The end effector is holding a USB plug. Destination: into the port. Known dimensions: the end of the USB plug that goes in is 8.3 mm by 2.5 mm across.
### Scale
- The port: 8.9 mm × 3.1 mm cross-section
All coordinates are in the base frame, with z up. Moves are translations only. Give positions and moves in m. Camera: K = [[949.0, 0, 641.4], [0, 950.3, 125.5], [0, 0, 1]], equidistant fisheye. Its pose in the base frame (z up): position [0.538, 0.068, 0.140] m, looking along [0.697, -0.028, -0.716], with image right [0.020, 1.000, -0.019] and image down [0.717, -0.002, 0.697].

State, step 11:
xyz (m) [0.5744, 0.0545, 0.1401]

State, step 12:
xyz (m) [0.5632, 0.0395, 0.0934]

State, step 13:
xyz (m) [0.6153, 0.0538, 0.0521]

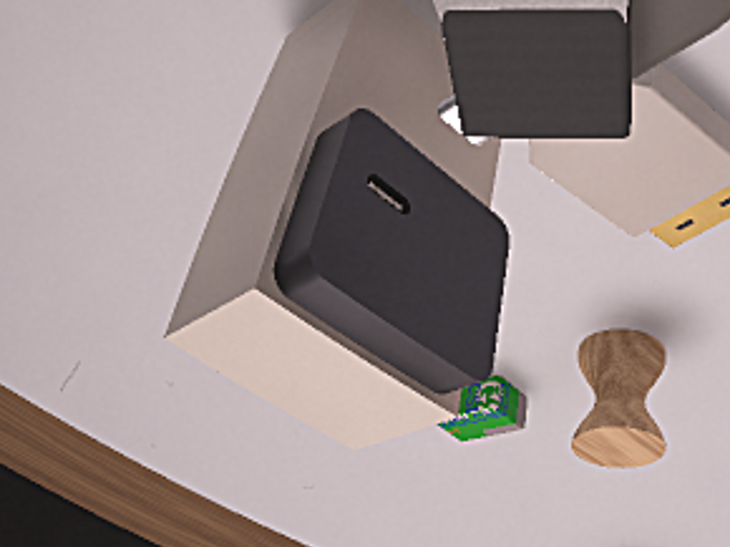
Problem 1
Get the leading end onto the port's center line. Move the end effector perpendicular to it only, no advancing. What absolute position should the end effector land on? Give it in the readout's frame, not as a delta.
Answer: [0.6205, 0.0574, 0.0489]
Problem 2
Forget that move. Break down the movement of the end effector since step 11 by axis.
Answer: [0.0409, -0.0007, -0.0880]
